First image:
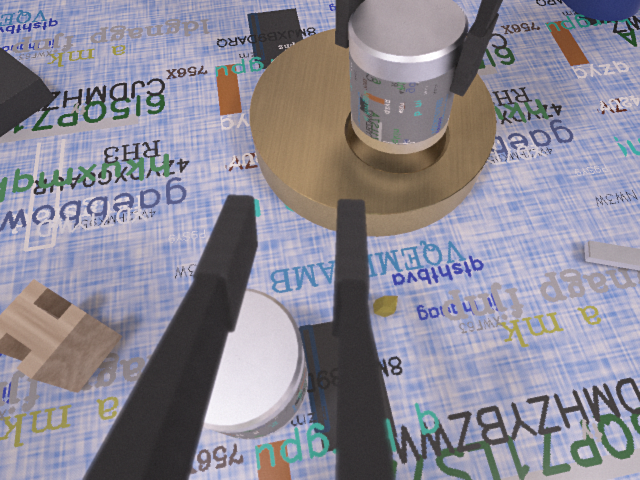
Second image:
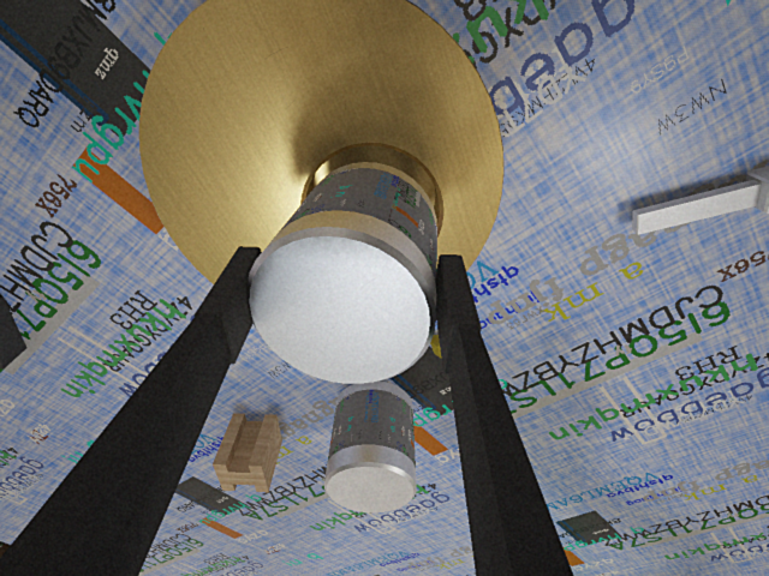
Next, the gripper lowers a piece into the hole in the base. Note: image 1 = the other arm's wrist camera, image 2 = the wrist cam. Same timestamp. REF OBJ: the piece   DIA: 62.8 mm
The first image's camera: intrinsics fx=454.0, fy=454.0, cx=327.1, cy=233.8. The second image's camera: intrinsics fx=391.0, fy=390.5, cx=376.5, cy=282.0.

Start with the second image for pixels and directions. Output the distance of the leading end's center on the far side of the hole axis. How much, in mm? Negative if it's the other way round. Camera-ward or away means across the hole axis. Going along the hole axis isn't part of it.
0.7
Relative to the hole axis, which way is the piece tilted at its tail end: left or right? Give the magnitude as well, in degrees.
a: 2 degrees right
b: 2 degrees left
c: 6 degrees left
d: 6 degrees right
c
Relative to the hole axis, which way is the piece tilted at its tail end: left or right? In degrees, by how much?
left, 6 degrees
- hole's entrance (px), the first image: [397, 130]
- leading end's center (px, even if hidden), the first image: [398, 119]
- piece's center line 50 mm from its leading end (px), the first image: [404, 54]
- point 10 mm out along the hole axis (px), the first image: [399, 120]
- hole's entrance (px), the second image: [371, 216]
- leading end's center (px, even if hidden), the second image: [370, 227]
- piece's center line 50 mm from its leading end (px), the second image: [350, 283]
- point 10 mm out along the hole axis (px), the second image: [370, 224]
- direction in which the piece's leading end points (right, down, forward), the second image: [0.13, -0.53, 0.84]
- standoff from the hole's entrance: 11.6 mm
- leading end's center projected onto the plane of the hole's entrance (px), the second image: [371, 217]
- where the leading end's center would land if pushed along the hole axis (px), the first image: [396, 131]
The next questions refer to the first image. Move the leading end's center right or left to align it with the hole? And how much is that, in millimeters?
right, 0.2 mm
